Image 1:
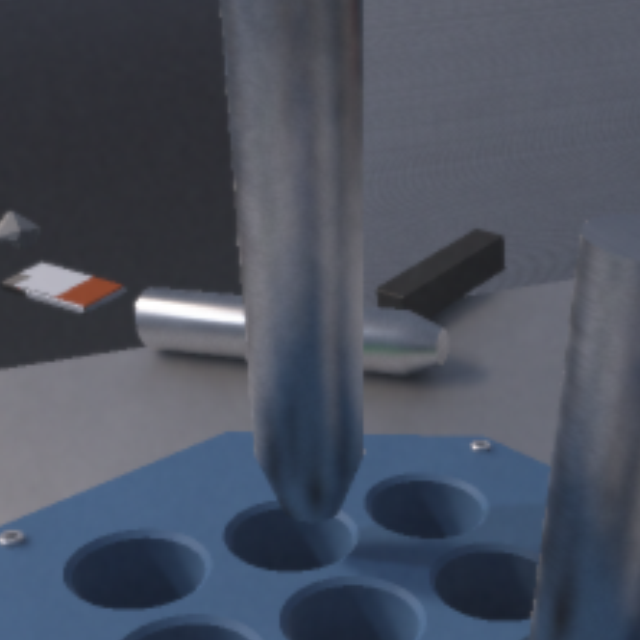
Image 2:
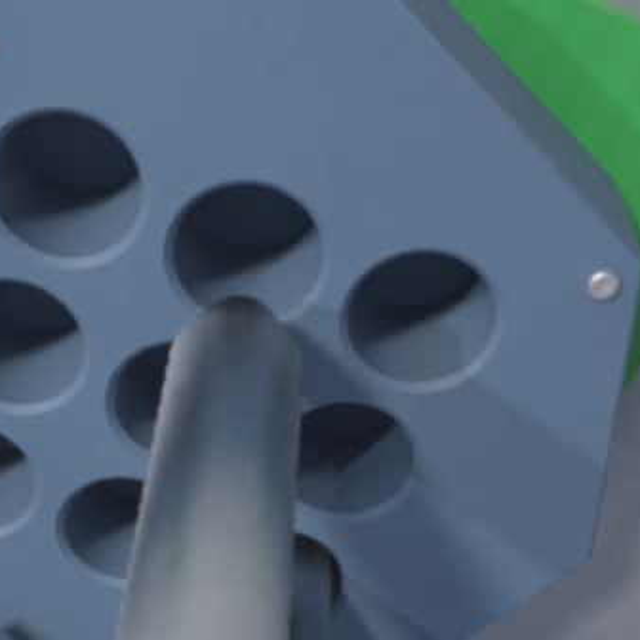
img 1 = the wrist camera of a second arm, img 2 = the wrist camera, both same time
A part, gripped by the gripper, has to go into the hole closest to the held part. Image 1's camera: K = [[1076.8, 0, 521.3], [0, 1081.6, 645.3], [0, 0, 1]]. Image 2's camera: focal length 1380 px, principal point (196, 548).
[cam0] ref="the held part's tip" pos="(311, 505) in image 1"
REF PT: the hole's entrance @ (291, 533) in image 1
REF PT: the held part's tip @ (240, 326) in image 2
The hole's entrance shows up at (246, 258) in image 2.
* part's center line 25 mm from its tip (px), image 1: (307, 396)
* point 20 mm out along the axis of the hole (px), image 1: (288, 452)
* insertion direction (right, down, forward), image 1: [-0.10, 0.78, 0.62]
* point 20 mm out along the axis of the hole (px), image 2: (241, 316)
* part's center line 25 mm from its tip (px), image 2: (230, 409)
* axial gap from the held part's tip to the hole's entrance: 11 mm
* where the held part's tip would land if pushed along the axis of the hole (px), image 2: (243, 296)
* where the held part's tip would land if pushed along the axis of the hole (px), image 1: (312, 548)

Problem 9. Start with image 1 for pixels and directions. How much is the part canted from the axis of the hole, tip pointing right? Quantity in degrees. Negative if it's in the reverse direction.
0

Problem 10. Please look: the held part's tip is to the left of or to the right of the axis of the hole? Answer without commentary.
right

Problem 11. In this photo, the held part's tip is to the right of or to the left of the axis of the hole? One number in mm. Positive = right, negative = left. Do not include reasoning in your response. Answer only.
4

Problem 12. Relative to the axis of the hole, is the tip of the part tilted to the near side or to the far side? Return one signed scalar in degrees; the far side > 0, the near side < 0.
1

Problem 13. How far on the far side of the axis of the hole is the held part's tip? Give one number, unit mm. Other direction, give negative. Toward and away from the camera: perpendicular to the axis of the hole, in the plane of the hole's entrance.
-6
